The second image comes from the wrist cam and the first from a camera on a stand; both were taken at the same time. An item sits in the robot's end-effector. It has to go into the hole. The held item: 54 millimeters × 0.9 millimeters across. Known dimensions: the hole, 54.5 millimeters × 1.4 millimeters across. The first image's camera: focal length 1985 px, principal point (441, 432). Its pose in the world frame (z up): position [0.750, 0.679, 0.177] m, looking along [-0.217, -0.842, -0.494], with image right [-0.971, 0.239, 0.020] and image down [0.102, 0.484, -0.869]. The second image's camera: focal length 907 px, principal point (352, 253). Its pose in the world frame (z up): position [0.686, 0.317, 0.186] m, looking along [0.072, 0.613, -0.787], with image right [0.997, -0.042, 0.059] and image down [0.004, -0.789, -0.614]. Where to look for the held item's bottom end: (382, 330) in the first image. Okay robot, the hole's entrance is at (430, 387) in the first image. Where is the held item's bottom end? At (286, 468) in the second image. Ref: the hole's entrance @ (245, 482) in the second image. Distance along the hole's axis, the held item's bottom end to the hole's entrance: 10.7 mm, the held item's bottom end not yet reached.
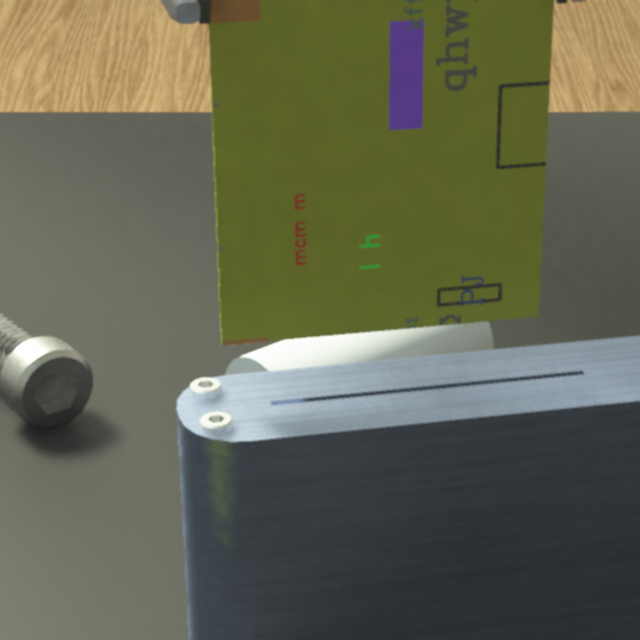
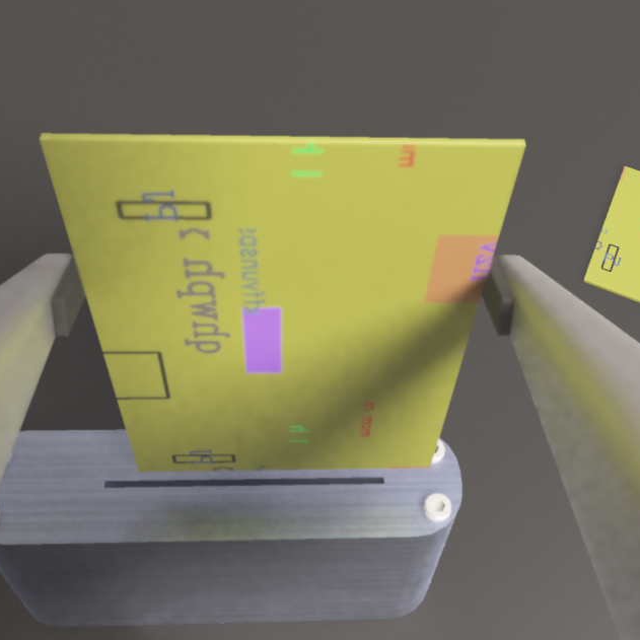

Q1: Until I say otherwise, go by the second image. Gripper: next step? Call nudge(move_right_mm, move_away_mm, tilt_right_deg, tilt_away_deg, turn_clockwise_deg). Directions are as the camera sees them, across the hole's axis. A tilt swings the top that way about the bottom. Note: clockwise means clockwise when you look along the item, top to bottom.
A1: nudge(-7.7, 2.4, 0, 0, 0)
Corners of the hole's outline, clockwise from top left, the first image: (275, 401), (577, 371), (579, 374), (277, 405)
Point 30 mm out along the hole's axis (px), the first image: (433, 225)
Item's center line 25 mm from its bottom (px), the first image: (383, 191)
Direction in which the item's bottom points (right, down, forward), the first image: [-0.02, 0.87, 0.49]
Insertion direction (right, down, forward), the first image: [-0.02, 0.87, 0.49]
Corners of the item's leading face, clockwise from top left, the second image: (146, 467), (422, 464), (422, 468), (146, 472)
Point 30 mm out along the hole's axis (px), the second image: (240, 409)
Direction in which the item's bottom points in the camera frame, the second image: [-0.06, 0.61, 0.79]
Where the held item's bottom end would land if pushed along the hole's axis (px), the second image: (286, 491)
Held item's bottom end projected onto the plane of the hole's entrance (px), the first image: (382, 386)
